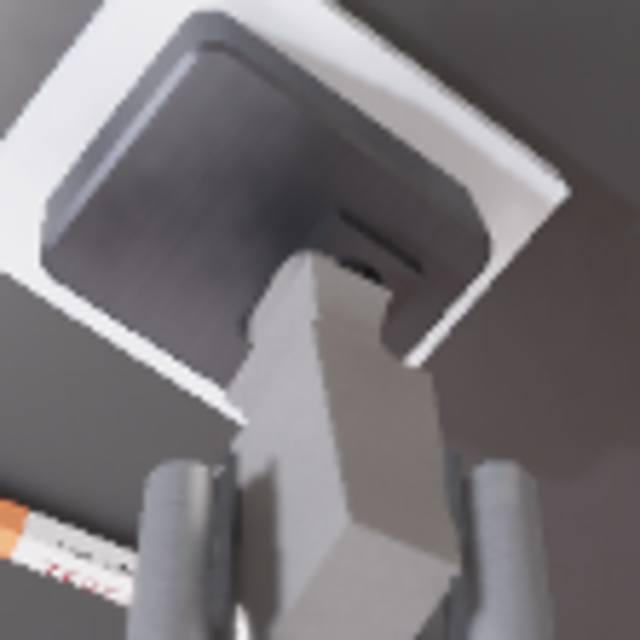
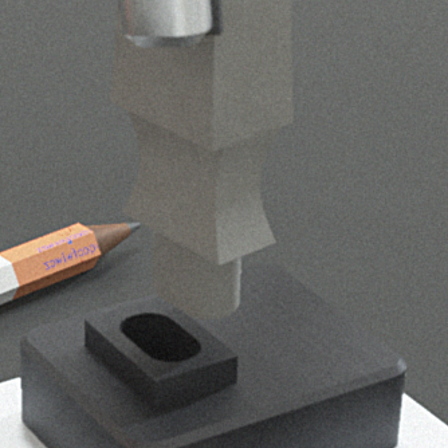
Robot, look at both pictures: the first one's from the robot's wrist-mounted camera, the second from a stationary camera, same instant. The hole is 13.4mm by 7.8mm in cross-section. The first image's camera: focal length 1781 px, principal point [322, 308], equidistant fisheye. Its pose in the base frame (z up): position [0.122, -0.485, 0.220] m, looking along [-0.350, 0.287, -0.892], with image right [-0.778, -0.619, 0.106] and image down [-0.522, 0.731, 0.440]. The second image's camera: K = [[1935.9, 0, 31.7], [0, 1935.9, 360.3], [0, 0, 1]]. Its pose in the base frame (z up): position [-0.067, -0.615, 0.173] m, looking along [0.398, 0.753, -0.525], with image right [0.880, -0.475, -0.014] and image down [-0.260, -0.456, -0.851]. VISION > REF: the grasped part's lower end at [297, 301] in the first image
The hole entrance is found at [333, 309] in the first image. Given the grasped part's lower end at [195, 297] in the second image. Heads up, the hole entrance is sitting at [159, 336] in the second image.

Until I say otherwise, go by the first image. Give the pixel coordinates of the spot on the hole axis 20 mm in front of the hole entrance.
[354, 396]

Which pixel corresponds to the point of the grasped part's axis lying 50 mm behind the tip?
[347, 564]

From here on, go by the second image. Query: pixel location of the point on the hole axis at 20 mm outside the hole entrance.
[163, 201]

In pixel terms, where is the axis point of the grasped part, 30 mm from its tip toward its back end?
[201, 87]

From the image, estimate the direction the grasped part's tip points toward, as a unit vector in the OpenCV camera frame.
[0.02, 0.86, 0.52]

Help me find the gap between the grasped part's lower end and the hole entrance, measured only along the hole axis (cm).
0.4 cm

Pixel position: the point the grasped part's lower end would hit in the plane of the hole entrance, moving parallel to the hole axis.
[194, 325]

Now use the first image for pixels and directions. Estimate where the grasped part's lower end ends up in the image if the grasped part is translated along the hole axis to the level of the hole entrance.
[293, 285]

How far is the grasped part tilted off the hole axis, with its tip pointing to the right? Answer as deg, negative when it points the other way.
1

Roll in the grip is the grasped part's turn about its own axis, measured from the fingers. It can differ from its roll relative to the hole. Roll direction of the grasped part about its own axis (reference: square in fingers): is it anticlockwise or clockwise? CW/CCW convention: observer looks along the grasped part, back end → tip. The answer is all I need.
Clockwise

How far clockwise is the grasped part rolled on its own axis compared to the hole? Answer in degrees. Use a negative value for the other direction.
-9

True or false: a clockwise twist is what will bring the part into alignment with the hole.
True

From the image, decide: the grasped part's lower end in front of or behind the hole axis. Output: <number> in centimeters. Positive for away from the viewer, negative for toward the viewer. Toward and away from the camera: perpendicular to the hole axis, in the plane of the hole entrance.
-0.4

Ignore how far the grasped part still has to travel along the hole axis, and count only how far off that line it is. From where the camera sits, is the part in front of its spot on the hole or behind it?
in front

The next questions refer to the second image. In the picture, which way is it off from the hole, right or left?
right

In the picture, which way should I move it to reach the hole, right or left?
left
